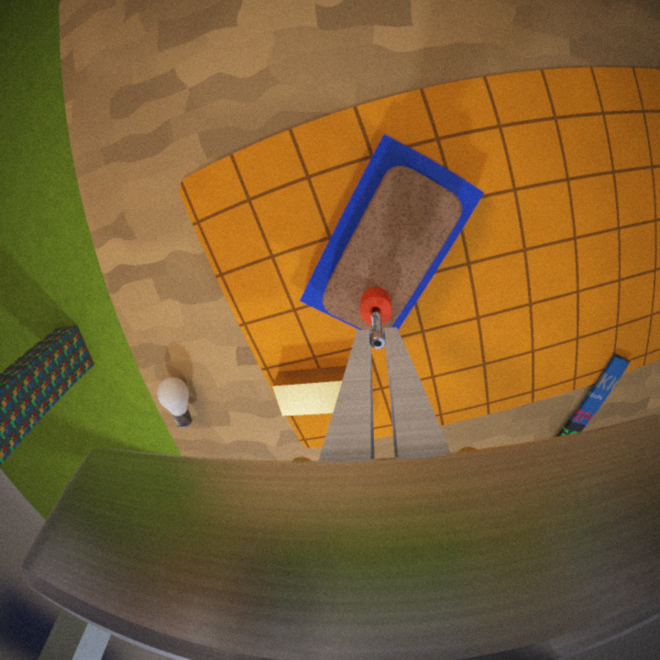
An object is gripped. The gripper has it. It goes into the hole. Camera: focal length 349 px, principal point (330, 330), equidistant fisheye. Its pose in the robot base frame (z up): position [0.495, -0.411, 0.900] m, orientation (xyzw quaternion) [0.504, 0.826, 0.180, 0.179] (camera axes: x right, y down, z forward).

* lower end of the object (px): (376, 315)
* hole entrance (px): (376, 311)
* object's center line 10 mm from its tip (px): (377, 329)
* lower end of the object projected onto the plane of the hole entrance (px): (376, 311)
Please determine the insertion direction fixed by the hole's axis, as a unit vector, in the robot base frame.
[0.00, 0.00, -1.00]
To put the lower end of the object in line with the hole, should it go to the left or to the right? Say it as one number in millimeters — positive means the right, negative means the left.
0
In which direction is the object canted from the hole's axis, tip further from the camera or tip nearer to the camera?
nearer
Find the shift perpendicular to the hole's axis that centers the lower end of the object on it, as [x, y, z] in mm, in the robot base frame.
[0.0, 0.0, 0.0]
